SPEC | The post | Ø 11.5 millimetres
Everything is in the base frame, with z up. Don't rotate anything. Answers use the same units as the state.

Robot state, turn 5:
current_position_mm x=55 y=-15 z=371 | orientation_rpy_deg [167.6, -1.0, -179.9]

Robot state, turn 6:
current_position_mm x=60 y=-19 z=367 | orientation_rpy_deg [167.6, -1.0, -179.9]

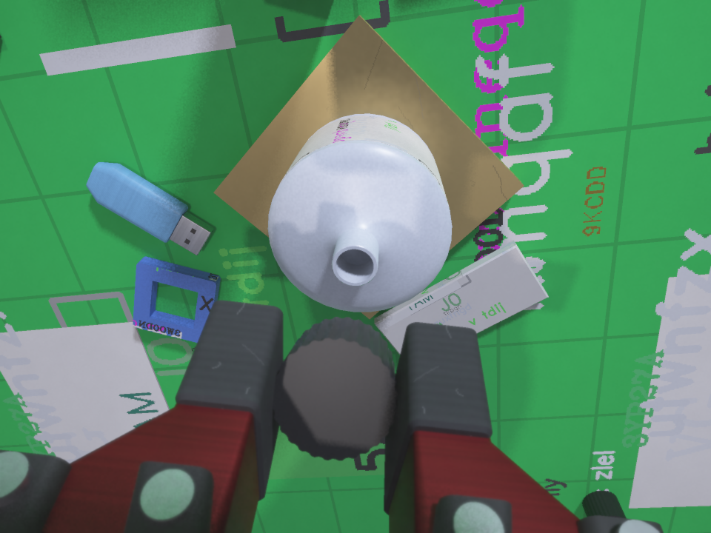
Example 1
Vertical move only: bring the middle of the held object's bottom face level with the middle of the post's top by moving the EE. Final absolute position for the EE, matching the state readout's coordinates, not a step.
x=60 y=-19 z=321
